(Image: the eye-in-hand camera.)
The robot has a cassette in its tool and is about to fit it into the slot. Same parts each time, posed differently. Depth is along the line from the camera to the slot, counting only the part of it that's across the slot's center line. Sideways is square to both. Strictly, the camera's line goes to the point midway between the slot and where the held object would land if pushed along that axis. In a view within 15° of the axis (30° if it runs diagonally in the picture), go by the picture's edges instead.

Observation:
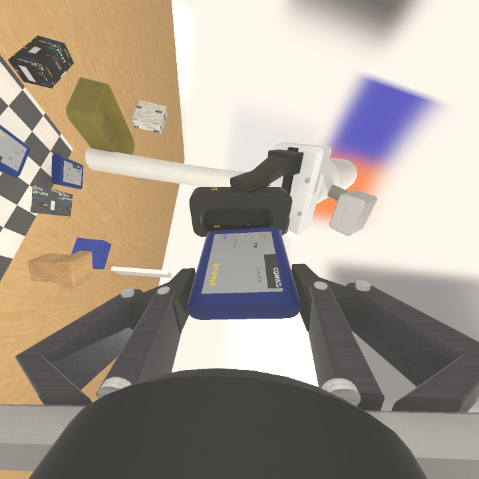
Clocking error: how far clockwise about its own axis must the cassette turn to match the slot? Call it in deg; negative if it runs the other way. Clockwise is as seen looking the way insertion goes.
6
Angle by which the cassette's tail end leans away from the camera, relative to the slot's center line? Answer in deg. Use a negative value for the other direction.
4
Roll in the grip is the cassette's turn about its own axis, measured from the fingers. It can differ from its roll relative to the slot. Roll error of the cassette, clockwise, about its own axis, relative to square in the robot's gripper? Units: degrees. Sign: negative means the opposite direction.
0
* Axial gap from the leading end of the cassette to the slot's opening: 22.2 mm

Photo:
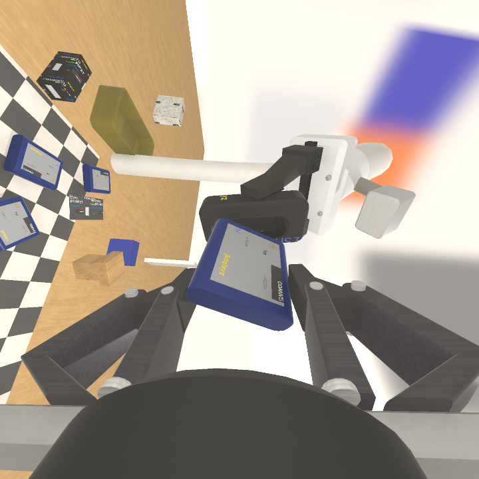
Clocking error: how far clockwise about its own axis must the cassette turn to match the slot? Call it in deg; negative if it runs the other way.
-28
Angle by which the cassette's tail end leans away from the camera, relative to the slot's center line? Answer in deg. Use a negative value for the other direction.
0
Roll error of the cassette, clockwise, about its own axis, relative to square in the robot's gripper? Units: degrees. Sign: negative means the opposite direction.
28
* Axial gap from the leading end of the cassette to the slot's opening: 12.7 mm

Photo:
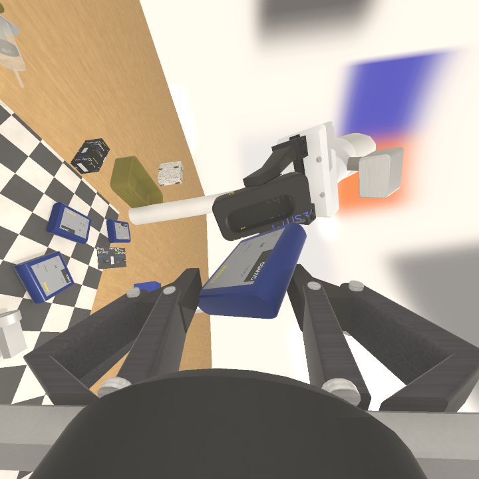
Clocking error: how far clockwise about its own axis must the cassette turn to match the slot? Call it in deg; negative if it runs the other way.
18
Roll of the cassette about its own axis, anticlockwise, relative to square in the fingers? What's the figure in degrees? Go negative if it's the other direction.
33
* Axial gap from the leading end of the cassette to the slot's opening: 31.4 mm

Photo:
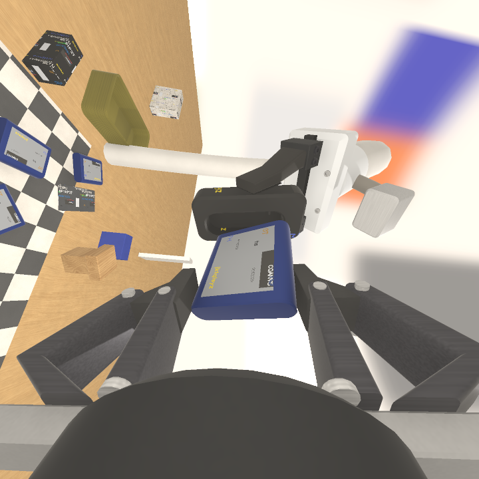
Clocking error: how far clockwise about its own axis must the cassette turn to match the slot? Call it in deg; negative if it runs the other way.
21
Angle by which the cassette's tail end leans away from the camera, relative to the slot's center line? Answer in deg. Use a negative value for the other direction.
3
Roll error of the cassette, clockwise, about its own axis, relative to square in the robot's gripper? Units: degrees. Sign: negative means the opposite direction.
-19
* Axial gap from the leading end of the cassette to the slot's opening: 11.0 mm

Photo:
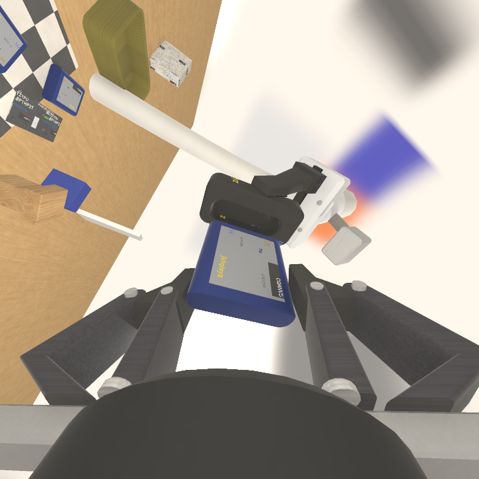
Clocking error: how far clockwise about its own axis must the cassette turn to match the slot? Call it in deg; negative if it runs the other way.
0
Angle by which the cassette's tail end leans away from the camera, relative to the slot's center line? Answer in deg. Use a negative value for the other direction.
0
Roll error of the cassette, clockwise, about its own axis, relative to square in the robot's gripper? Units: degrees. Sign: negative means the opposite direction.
25
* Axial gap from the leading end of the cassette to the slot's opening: 21.5 mm

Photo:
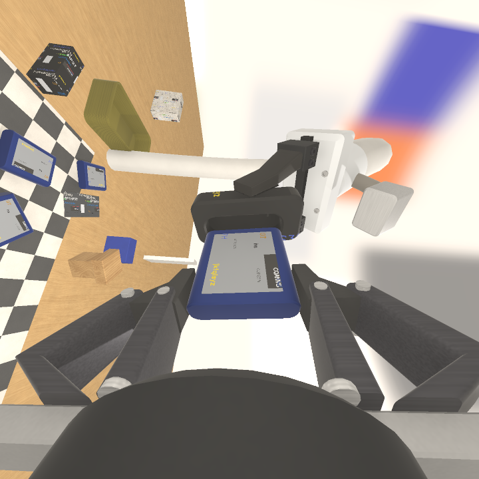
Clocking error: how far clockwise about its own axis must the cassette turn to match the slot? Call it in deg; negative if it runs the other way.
0
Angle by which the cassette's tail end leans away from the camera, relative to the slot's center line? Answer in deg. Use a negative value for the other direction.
0
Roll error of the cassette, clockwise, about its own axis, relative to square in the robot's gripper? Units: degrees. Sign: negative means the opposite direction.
0
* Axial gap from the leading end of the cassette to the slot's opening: 10.9 mm

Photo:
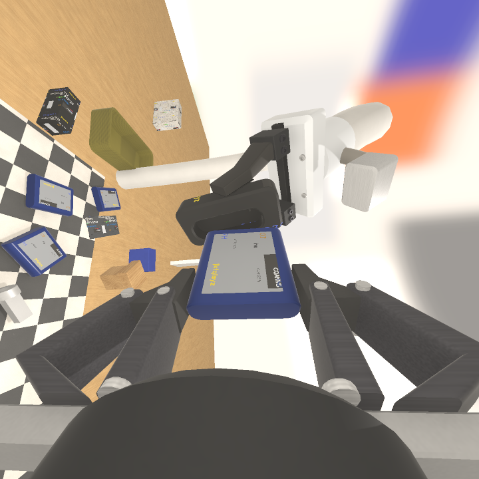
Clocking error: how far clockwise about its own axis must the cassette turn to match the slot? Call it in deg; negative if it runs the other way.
-11
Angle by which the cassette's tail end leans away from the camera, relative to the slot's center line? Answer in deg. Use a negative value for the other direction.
-2
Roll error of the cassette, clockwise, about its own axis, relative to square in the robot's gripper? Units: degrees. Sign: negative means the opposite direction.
0
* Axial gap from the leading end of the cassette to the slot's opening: 17.0 mm

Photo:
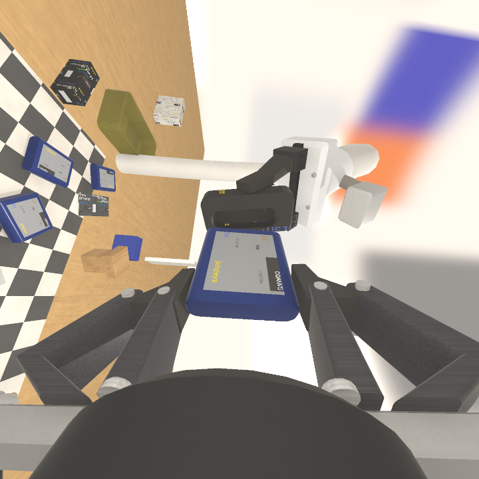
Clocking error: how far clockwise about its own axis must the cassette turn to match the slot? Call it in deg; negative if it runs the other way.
-9
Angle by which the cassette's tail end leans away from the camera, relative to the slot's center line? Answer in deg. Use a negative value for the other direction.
0
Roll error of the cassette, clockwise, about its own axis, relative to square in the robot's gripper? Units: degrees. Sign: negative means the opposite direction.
9
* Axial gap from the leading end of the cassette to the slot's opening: 34.6 mm
